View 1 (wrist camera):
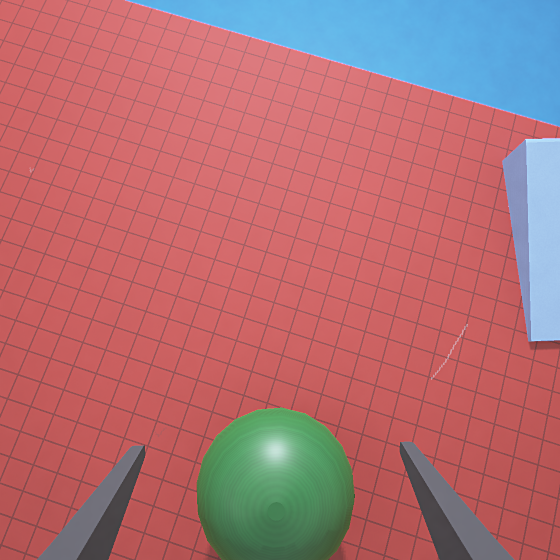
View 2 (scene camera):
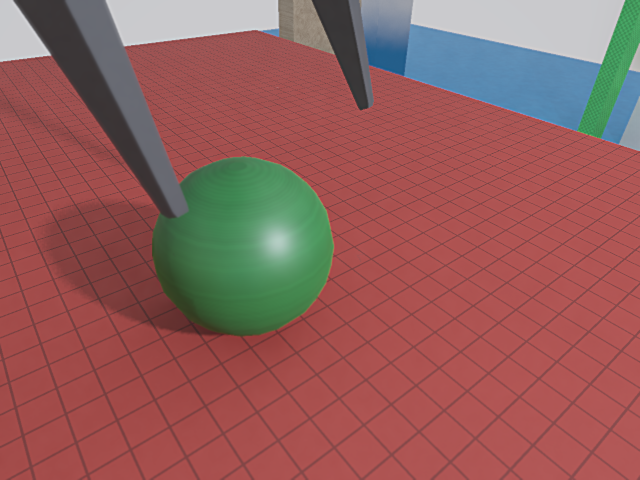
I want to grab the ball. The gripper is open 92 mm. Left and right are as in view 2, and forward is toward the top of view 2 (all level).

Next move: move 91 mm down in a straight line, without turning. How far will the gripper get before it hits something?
About 84 mm
